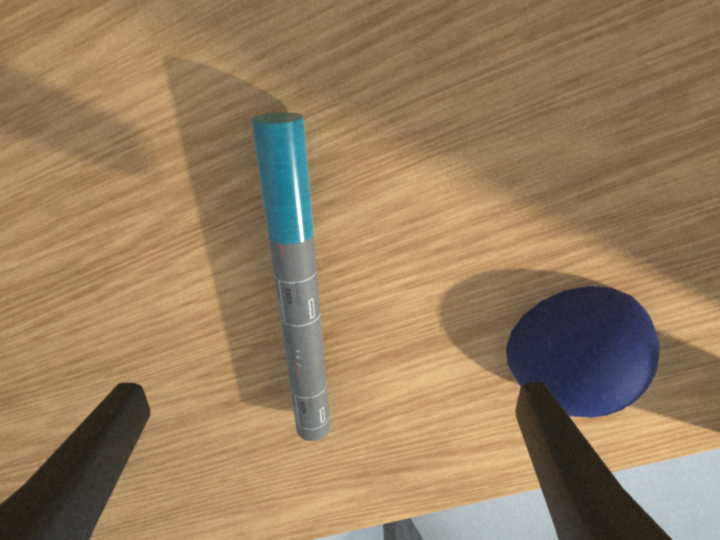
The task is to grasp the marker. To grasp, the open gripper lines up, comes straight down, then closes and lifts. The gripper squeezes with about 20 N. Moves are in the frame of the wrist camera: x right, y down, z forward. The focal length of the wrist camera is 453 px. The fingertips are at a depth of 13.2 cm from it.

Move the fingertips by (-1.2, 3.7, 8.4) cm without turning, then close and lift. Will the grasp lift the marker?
Yes.

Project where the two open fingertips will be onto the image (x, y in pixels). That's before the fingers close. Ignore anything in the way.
(204, 425) and (431, 425)

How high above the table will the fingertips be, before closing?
0.5 cm
